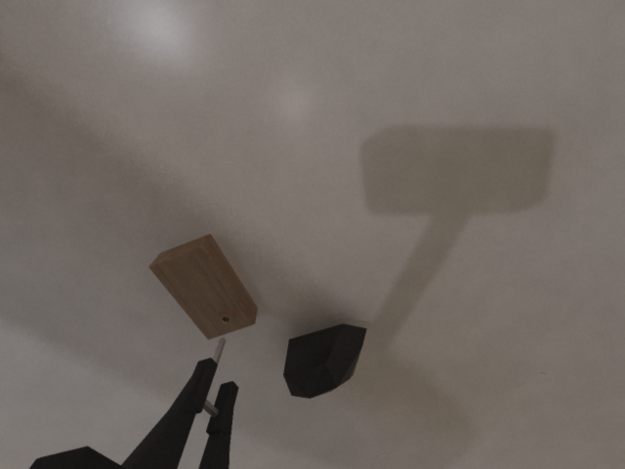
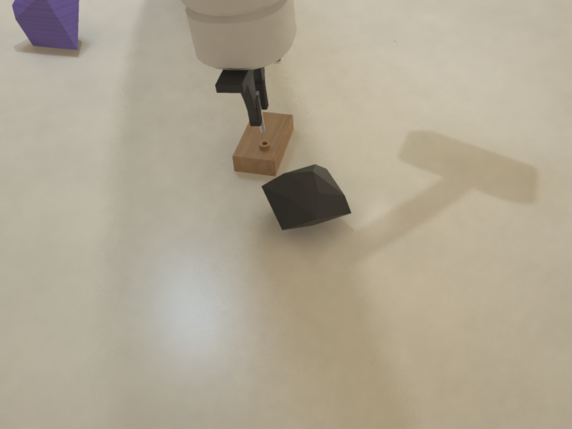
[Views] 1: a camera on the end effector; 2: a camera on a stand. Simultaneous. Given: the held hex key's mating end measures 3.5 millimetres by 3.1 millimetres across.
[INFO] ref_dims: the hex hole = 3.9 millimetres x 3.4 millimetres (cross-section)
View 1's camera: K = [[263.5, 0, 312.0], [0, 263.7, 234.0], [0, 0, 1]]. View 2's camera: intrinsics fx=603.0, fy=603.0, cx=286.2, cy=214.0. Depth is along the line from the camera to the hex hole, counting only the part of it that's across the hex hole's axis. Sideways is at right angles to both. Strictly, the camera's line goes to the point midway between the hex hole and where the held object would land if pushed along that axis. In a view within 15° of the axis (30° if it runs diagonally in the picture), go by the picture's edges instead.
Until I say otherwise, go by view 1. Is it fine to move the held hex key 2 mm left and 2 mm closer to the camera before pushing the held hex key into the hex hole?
Not yet. Tilt the held hex key's tail end 3 deg right and 3 deg closer to the camera, pivoting on its tip. Twist it 2 deg clockwise, as seen from its tail end. Then make that move, and push it straight in.
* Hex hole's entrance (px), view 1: (225, 320)
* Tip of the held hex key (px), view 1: (222, 339)
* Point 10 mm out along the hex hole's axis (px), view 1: (221, 334)
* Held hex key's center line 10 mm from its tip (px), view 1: (216, 357)
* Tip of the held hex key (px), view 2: (262, 131)
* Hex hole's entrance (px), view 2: (264, 143)
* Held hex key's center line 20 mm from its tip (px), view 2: (258, 107)
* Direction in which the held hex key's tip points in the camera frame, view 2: [0.11, 0.72, 0.69]
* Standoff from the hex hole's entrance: 12 mm
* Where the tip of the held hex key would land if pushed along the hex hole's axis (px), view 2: (264, 145)
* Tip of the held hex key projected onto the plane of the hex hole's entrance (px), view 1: (228, 322)
